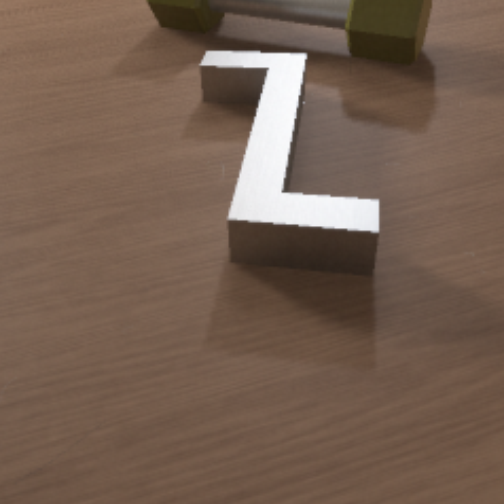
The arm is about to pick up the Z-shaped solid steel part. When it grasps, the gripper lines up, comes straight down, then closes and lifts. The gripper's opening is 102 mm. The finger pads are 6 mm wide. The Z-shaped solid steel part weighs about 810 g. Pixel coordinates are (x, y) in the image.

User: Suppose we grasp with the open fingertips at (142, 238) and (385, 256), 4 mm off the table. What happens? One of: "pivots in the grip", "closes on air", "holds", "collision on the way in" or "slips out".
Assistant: pivots in the grip
